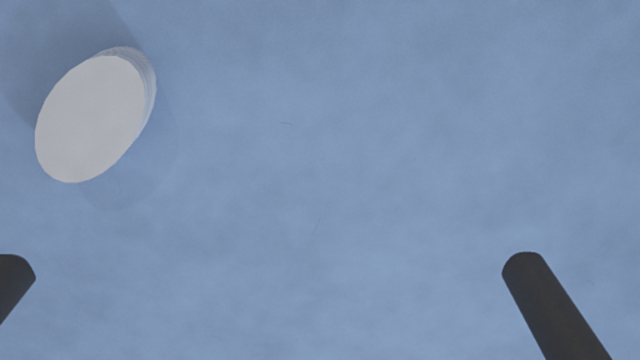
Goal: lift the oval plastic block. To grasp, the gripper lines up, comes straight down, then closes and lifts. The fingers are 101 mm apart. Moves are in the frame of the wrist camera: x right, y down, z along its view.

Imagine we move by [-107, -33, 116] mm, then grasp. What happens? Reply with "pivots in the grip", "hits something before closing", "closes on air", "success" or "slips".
slips
